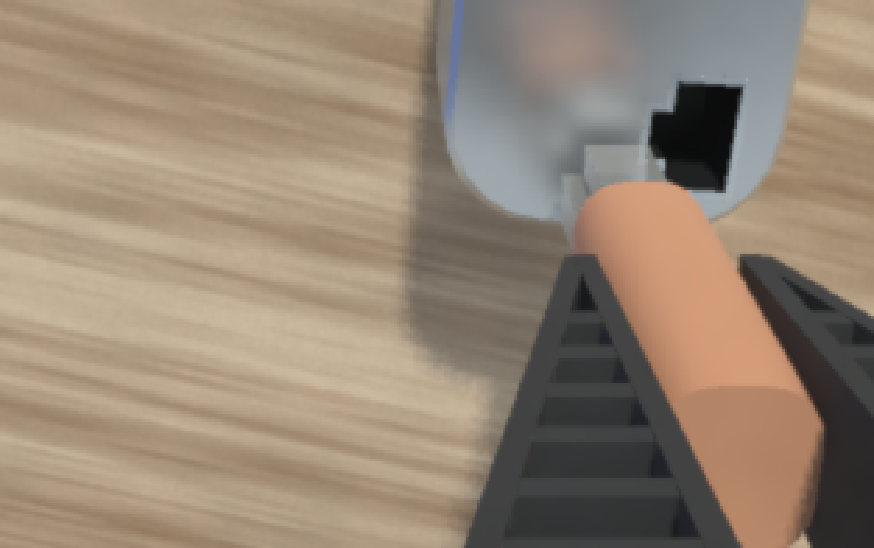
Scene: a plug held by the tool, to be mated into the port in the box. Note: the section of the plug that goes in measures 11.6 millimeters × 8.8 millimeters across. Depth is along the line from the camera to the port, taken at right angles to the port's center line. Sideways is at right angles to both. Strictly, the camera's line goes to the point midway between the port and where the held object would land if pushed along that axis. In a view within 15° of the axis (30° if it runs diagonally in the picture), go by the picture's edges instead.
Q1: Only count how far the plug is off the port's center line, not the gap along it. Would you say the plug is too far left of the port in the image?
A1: Yes
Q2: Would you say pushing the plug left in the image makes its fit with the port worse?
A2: Yes
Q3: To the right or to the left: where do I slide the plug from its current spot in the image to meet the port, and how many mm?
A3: To the right, 11.1 mm
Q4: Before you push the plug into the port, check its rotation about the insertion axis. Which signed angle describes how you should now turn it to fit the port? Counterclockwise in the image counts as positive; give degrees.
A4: -4°
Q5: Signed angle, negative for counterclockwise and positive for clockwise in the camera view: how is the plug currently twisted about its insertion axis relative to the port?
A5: -4°
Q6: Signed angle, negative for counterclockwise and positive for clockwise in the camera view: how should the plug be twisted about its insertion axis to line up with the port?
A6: 4°
